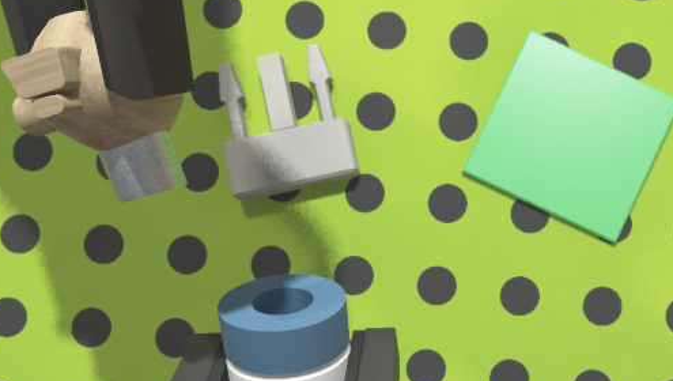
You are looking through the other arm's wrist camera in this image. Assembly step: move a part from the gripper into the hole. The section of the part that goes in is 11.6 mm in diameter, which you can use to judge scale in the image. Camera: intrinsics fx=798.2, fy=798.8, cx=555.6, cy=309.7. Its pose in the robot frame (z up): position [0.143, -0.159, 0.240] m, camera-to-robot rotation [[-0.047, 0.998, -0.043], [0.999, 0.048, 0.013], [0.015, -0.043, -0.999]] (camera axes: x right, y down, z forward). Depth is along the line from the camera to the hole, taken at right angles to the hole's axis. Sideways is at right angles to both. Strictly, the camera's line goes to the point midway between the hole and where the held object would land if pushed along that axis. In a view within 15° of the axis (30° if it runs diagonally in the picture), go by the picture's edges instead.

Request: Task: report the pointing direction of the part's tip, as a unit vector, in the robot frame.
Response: [0.90, 0.30, -0.30]
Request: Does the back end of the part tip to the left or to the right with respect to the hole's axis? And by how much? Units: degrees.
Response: 11.1° left
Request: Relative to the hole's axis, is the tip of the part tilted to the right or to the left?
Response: right
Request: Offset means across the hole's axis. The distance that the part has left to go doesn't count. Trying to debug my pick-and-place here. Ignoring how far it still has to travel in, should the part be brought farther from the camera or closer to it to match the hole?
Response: Farther
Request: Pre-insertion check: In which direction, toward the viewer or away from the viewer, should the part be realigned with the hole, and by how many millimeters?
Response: Away from the viewer, 2.2 mm
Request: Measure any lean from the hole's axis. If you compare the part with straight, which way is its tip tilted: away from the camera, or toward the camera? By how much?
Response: Toward the camera, 18.5 degrees
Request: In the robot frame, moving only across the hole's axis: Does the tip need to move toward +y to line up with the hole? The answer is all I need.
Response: yes
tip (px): (154, 194)
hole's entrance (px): (283, 300)
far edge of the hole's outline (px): (279, 288)
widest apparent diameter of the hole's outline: 62 px
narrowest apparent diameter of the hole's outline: 27 px
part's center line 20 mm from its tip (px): (107, 78)
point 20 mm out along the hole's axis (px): (270, 207)
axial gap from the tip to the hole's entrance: 25.4 mm
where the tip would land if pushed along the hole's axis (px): (179, 320)
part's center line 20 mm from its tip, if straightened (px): (130, 77)
